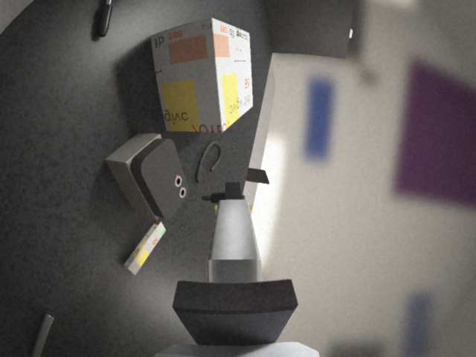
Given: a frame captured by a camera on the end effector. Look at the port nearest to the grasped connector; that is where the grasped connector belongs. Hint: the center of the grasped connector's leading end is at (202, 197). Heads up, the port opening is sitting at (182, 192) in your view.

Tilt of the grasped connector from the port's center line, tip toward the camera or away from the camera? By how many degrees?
5° away

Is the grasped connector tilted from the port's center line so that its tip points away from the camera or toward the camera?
Away

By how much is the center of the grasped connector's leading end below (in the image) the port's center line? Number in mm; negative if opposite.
0.4

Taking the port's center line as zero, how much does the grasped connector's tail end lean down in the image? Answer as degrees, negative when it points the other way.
-8
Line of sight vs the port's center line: 56°
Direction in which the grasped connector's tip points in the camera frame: [-0.93, 0.02, 0.37]
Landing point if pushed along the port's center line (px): (183, 193)
